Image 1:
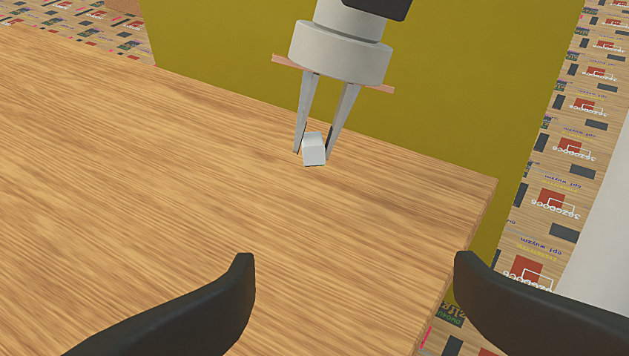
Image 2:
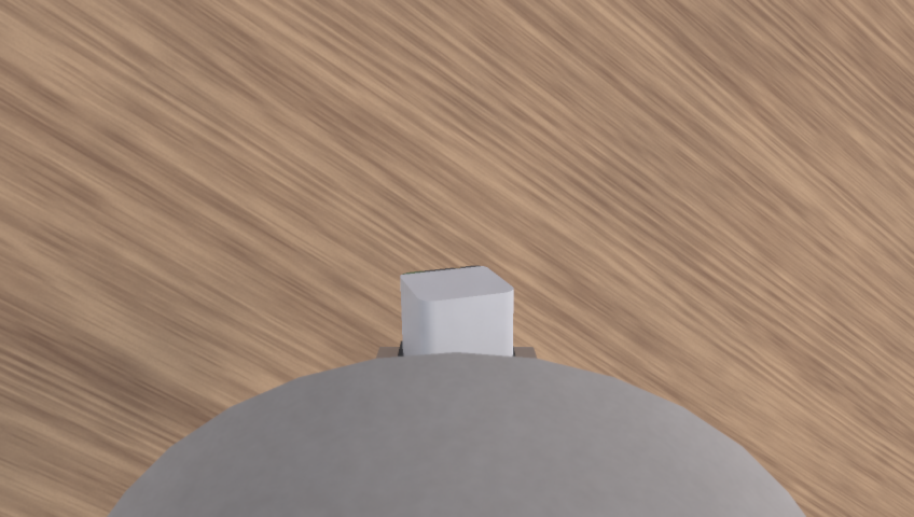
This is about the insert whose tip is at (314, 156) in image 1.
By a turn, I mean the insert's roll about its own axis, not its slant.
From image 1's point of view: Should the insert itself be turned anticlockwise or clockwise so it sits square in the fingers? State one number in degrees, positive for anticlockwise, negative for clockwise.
-18
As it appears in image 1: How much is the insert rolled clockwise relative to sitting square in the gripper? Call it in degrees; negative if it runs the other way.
-18
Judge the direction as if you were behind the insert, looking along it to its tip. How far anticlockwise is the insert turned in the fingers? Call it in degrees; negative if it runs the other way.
-18
